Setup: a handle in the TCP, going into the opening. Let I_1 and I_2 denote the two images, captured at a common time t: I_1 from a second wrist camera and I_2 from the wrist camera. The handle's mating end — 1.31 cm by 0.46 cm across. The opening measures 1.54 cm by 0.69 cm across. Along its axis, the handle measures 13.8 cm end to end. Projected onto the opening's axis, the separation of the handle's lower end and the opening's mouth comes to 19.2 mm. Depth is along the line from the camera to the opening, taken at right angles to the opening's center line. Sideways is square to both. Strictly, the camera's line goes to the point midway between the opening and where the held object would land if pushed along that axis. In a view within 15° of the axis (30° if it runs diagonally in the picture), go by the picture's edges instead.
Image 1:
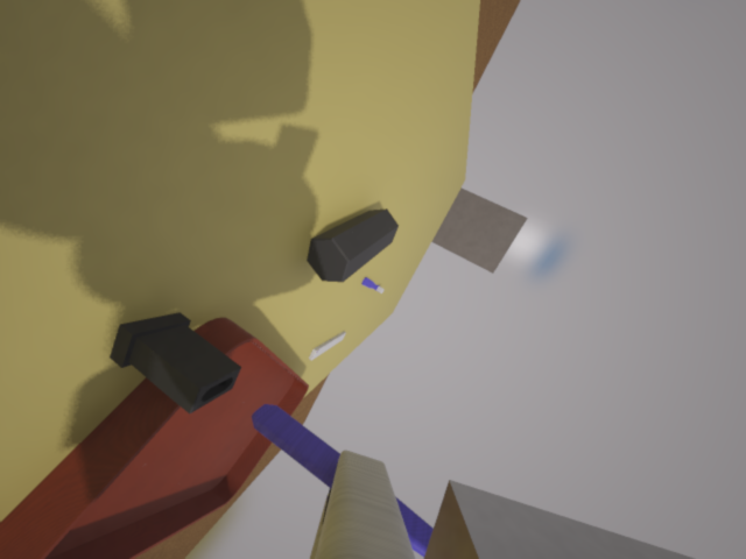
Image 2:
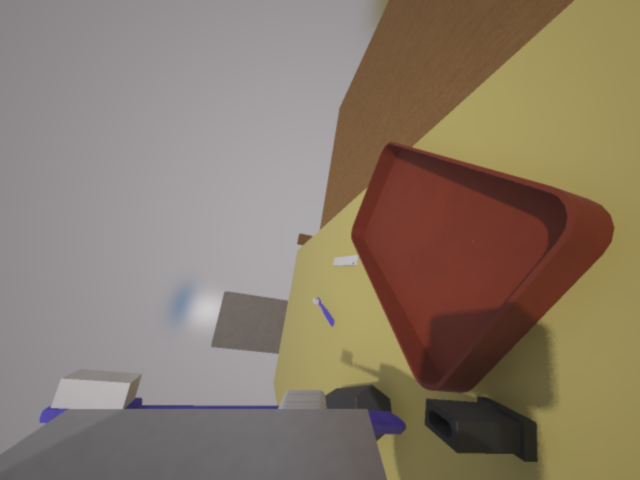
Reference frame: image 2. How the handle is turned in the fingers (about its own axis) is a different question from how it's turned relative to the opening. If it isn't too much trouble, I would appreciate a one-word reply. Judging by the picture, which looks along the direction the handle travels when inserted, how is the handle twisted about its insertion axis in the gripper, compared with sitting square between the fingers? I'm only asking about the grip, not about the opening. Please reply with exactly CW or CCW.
CCW

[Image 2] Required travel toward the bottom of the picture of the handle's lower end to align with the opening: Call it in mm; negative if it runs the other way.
0

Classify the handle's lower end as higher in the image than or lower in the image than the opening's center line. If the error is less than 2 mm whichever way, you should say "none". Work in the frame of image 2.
none

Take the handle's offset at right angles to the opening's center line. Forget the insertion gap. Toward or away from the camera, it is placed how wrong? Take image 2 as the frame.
Too far away from the camera
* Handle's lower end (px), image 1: [258, 410]
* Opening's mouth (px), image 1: [218, 389]
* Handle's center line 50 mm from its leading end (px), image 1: [362, 490]
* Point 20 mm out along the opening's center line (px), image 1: [254, 418]
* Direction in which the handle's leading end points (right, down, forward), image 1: [-0.85, -0.49, 0.21]
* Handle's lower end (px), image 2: [401, 422]
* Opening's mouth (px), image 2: [439, 423]
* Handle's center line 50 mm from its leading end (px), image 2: [297, 418]
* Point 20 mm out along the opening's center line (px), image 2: [402, 421]
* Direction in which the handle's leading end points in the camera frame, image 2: [0.96, 0.20, 0.21]
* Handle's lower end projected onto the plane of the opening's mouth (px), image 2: [435, 424]
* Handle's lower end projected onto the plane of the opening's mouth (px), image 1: [224, 383]
